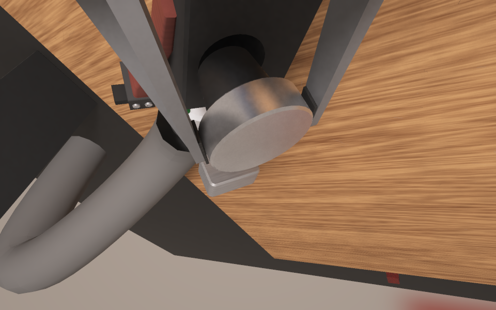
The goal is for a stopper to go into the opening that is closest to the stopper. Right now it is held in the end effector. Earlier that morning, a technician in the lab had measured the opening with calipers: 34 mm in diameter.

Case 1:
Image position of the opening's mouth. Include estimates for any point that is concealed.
[232, 64]
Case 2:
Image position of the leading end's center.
[225, 70]
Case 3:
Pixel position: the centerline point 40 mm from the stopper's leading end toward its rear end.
[260, 138]
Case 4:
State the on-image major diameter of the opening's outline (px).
70 px
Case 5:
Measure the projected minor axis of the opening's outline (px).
49 px
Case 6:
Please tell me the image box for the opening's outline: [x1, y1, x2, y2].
[198, 34, 264, 88]
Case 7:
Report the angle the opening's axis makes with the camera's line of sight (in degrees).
49°
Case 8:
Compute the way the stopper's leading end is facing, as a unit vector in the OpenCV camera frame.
[-0.40, -0.84, 0.37]
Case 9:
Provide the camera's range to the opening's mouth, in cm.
13.3 cm
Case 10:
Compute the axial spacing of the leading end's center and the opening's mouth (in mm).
3 mm
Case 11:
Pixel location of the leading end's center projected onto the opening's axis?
[234, 69]
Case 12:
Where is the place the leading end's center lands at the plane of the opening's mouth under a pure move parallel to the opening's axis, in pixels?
[223, 65]
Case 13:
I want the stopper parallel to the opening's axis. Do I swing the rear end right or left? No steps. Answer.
Left
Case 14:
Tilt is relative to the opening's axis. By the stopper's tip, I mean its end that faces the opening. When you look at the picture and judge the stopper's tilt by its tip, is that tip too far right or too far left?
The tip is too far left.
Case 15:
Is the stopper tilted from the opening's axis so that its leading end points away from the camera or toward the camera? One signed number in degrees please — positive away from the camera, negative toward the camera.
-1
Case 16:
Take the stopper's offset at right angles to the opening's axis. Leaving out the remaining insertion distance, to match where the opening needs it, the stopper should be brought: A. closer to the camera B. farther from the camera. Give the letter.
B
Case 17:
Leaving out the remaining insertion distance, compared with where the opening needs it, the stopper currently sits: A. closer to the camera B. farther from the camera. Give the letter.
A
